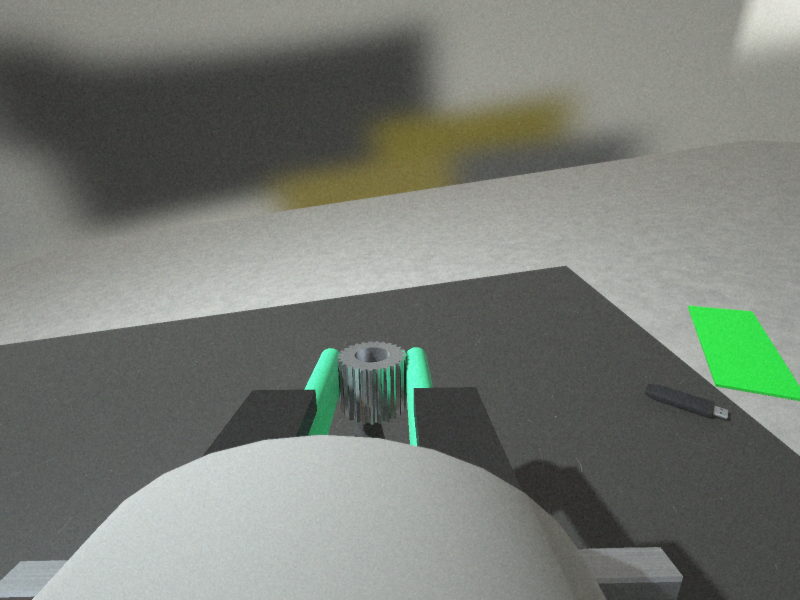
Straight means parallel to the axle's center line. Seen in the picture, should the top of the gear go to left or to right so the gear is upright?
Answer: left
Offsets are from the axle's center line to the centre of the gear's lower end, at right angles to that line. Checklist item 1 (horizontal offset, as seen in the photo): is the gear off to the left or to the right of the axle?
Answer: Right
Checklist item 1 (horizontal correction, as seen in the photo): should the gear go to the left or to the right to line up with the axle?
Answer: Left
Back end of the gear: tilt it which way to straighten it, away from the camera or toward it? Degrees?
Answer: Toward the camera, 9.9°
